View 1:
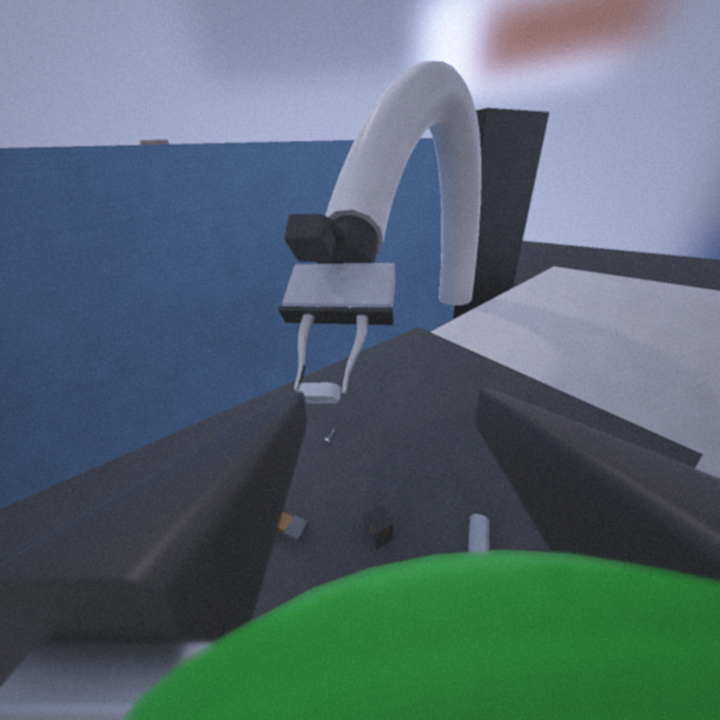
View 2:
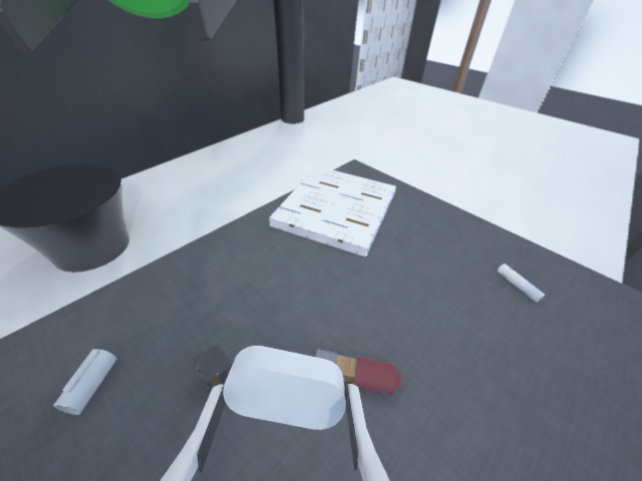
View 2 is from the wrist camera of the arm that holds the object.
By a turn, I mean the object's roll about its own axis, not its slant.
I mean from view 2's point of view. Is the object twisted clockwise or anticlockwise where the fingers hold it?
Clockwise
